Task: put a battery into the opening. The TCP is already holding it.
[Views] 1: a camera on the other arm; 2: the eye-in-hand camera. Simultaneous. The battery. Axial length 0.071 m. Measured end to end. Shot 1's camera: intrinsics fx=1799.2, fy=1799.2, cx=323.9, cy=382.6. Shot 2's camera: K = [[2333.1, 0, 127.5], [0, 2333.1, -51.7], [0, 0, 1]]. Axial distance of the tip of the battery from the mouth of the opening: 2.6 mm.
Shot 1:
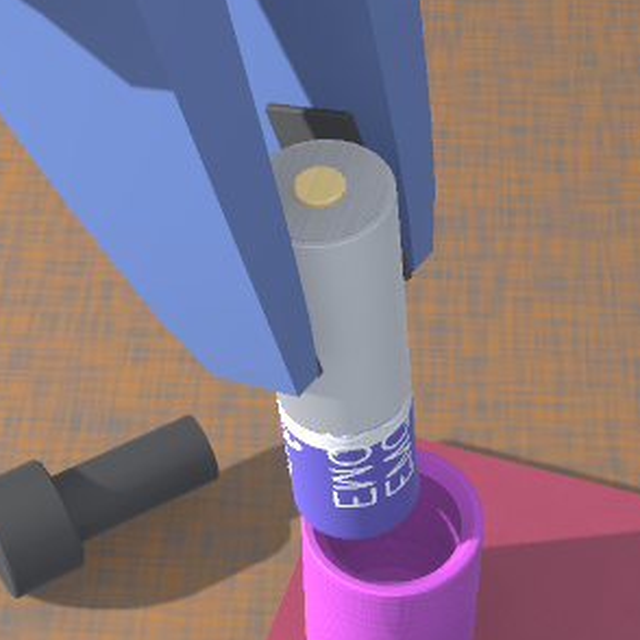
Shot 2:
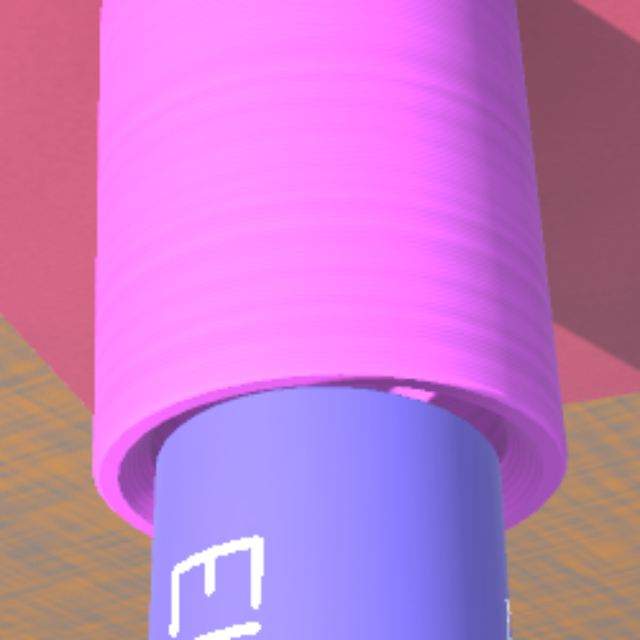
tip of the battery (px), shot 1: [356, 488]
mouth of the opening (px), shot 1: [392, 517]
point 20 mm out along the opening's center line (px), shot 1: [394, 445]
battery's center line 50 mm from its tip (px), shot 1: [331, 288]
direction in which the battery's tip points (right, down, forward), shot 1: [0.09, 0.63, 0.77]
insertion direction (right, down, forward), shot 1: [0.01, 0.62, 0.78]
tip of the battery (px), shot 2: [327, 468]
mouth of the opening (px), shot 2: [329, 478]
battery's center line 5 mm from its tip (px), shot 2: [328, 544]
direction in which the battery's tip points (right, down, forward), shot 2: [0.04, -0.76, 0.65]
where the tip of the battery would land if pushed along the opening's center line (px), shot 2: [325, 429]
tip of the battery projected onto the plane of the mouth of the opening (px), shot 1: [356, 497]

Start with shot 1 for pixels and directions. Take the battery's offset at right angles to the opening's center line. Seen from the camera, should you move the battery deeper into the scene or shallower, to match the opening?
Shallower

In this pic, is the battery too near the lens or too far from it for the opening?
Too far

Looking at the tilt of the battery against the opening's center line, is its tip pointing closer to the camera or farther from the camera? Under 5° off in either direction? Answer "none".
none

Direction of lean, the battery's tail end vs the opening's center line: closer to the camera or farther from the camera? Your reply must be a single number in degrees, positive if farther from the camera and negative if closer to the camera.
1

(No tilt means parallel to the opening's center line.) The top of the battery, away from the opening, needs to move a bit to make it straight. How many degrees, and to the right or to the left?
4° to the right

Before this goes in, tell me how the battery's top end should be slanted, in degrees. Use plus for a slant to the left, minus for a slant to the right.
-4°

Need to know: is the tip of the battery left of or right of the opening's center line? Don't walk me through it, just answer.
left
